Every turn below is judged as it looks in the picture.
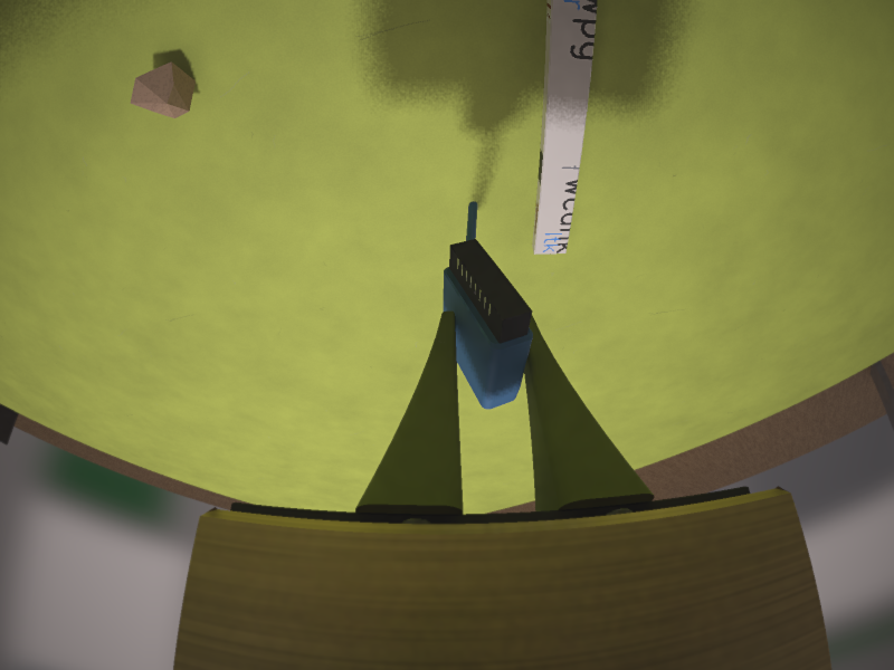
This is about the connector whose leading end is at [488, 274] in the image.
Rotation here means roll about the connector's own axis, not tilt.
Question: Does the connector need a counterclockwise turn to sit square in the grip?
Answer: No
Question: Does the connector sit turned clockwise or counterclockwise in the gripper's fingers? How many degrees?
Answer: Counterclockwise, 22°
